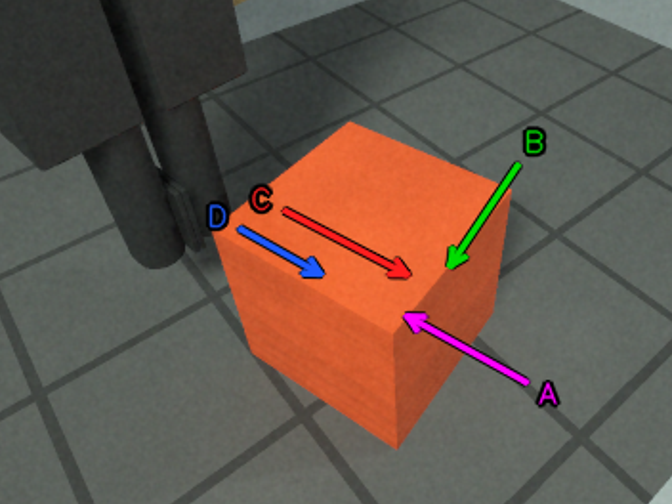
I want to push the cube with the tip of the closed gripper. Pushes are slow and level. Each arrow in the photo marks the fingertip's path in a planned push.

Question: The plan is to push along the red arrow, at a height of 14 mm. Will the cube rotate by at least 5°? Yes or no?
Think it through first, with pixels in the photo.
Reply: The push goes from [285, 210] to [406, 274].
In the photo, it goes mostly right.
The center of mass is at [372, 277]. Projected to the push's height, it's at [373, 301].
The push's line passes above the center of mass.
Pushing right, above the center of mass, turns it clockwise.
Answer: Yes
